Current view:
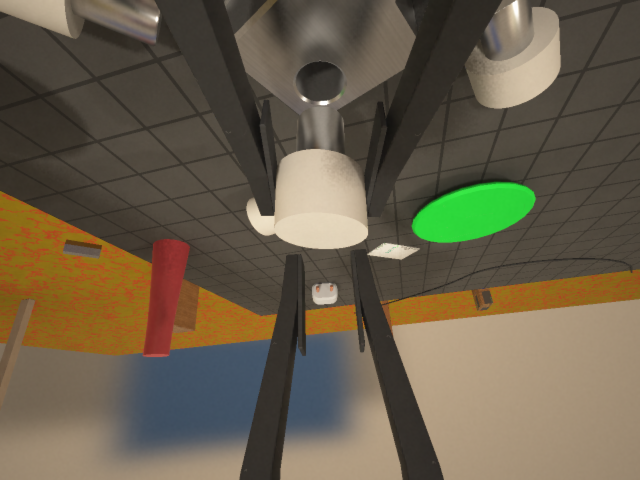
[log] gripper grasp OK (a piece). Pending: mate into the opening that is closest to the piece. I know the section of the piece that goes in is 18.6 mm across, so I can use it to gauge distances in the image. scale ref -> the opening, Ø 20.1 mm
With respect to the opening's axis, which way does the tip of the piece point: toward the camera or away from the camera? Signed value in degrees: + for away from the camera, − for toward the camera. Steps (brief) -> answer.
If it were straight, the piece would be seen about 48° from end-on
It's seen about 49° from end-on
Its back end leans 49 - 48 = 1° away from the camera, so its tip points toward the camera
Answer: -1
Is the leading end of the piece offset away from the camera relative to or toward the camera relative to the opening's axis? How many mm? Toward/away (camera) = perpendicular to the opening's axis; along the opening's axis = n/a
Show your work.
Tip at (320, 122), opening at (320, 84)
Gap along the axis ≈ 16.8 mm
Pushed straight in, it lands at (320, 90)
Its miss has a component of 6.0 px away from the camera
Scale that way ≈ 1.96 px/mm
Offset = 6.0 / 1.96 = 3.1 mm
Answer: Away, 3.1 mm
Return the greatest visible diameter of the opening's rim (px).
49 px
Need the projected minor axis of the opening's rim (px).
40 px
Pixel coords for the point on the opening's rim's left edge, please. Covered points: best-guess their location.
(295, 84)
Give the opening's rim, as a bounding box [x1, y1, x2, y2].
[295, 63, 344, 103]
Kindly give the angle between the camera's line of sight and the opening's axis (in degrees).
42°
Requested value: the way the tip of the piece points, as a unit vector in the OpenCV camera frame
[-0.01, -0.93, 0.36]
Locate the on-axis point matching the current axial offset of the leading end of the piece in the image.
(320, 116)
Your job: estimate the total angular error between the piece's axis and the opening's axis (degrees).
2°
